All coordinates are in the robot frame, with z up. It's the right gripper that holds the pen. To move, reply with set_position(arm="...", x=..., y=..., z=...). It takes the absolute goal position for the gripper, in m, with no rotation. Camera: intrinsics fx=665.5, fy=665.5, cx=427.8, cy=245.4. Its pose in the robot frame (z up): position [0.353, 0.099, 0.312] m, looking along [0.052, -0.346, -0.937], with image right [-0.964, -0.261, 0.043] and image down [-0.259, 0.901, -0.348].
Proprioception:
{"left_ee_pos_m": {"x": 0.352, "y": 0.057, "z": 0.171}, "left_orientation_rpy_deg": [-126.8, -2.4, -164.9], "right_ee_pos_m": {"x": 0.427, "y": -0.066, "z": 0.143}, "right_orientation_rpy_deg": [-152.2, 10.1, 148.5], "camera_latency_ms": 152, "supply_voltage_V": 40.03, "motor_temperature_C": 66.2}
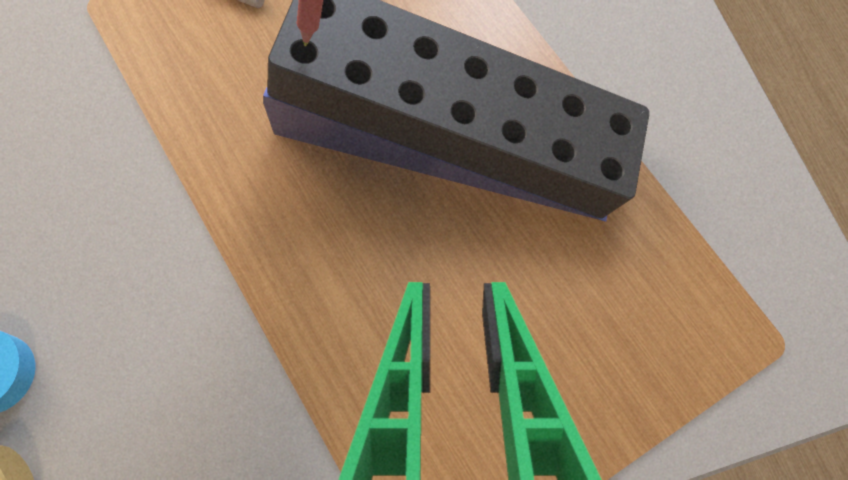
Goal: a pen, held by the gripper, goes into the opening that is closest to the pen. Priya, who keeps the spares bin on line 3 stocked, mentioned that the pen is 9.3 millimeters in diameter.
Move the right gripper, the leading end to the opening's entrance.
set_position(arm="right", x=0.428, y=-0.066, z=0.138)

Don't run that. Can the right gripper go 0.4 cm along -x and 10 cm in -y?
set_position(arm="right", x=0.423, y=-0.166, z=0.143)

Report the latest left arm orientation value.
[-126.8, -2.4, -164.9]
